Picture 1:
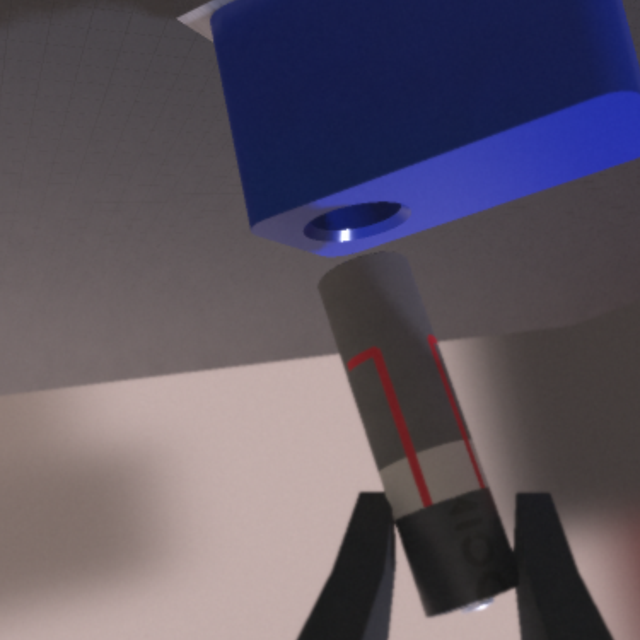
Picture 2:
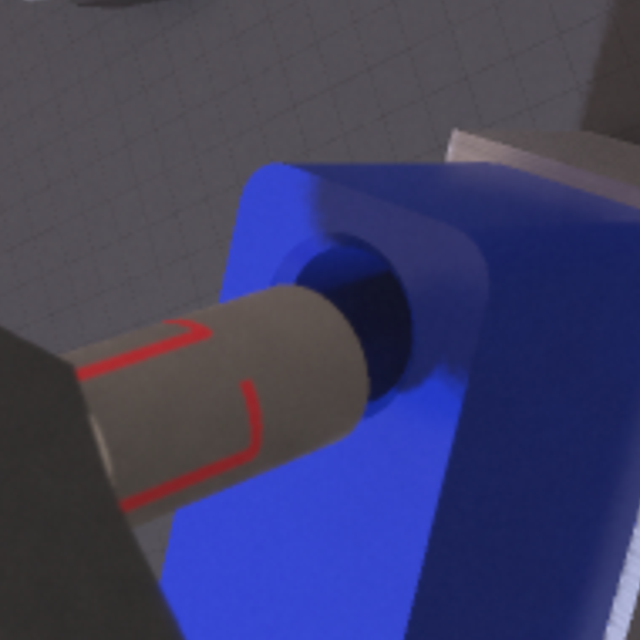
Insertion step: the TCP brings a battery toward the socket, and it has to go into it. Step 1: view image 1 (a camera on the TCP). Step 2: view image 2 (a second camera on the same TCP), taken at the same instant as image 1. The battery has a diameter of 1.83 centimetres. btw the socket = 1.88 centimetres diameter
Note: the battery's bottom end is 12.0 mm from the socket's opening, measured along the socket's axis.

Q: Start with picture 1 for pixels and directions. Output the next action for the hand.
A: Swing the battery's back end 7 degrees to the left and 7 degrees further from the camera, pivoting on its leading end. Shift the battery 1.2 mm to the right and 5.9 mm further from the camera. Then guide it straight in.
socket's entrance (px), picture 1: [357, 222]
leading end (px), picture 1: [362, 273]
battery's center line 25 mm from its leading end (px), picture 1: [403, 391]
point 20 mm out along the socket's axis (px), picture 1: [378, 316]
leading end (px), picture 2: [302, 364]
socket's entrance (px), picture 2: [336, 326]
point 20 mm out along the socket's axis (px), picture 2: [217, 337]
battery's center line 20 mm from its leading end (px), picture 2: [176, 410]
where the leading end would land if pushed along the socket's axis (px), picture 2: [373, 356]
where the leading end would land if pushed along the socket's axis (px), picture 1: [350, 214]
